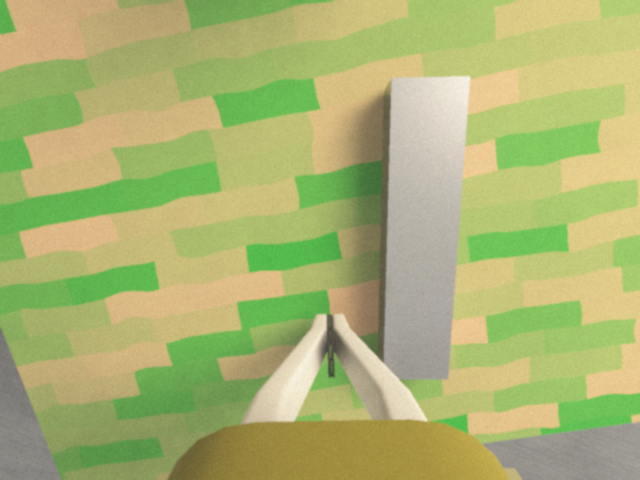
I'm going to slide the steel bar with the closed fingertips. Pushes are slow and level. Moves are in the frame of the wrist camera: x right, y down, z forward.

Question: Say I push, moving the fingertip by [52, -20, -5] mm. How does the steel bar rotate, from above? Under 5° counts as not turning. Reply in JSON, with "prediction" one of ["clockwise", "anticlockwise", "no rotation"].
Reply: {"prediction": "anticlockwise"}

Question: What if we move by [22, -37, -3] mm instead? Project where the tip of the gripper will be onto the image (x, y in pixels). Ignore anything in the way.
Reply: [368, 261]
